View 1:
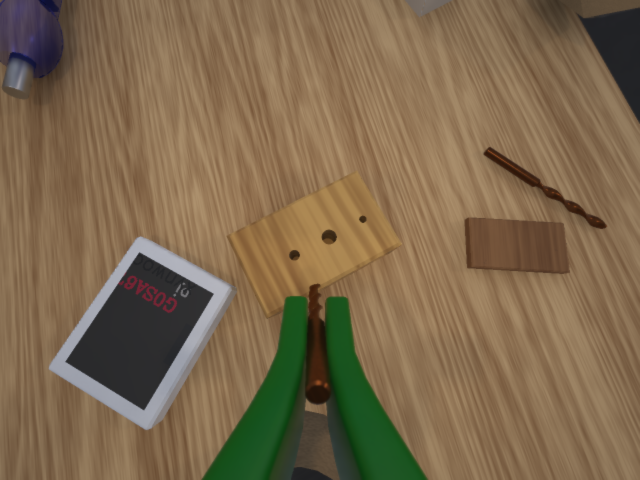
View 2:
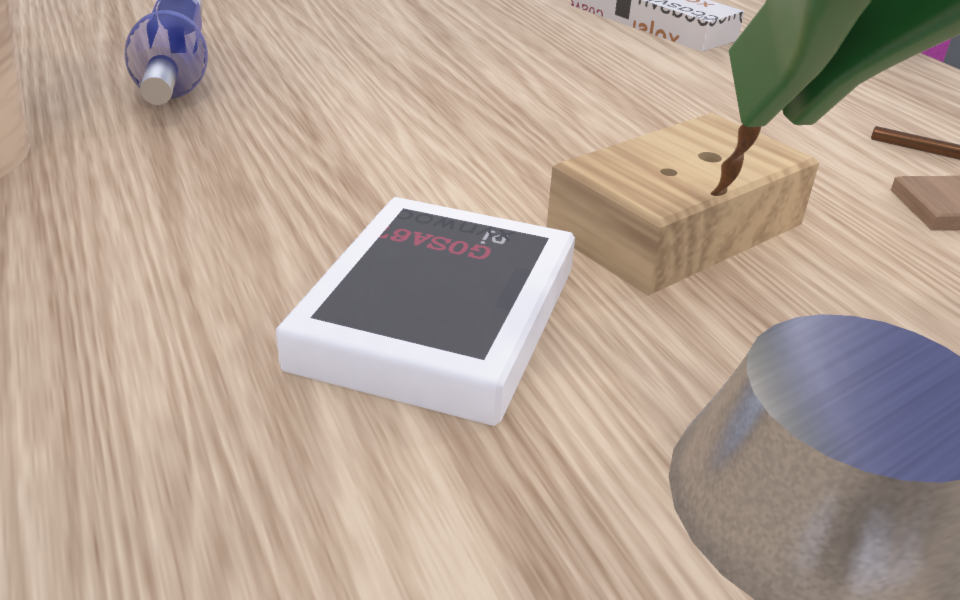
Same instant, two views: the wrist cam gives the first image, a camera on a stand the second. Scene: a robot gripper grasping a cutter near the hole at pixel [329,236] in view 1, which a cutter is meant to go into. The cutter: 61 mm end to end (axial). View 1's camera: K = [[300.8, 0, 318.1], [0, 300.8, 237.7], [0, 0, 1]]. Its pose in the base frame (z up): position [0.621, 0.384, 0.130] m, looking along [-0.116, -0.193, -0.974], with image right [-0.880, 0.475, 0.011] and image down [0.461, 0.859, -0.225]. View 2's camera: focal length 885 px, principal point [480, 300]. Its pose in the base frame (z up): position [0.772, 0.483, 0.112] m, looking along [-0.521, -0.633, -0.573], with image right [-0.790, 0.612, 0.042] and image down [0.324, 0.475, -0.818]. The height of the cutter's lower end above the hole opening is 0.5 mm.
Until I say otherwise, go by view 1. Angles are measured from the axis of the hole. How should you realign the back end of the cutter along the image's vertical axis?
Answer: Tilt it up

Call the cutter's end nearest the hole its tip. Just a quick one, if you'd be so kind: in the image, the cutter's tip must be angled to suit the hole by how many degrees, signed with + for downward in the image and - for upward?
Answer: +20.6°

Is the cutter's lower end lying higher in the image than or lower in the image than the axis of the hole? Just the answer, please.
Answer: lower

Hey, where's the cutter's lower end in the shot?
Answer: [314, 286]

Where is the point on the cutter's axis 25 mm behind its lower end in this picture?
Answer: [315, 312]

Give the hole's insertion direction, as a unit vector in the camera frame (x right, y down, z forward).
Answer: [-0.01, 0.22, 0.97]

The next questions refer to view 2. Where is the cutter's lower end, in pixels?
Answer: [718, 192]

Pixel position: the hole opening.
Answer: [710, 157]

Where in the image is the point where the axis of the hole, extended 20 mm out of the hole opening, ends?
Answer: [726, 78]

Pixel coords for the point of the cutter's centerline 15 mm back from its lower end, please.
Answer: [741, 145]

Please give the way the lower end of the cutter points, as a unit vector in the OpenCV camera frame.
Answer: [-0.11, 0.57, 0.82]

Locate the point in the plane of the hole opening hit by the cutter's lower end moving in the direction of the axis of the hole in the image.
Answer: [718, 194]

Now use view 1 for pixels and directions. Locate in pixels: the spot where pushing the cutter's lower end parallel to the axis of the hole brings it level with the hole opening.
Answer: [314, 286]

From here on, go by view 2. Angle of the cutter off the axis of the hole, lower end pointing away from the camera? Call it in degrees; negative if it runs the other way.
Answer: +18.3

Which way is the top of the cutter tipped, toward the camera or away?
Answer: toward
